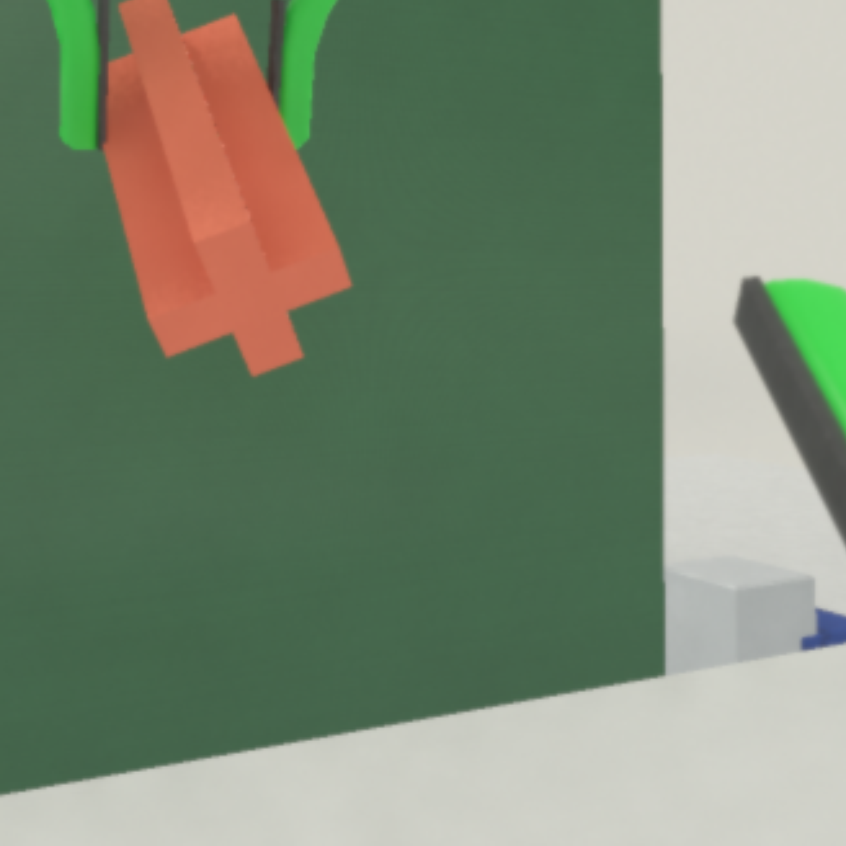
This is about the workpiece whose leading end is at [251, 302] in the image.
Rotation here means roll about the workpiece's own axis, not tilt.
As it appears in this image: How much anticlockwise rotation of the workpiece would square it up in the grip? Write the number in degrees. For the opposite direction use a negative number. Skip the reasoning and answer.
-25.6
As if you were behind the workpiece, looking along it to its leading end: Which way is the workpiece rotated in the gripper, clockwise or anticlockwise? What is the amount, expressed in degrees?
Clockwise, 25.6 degrees
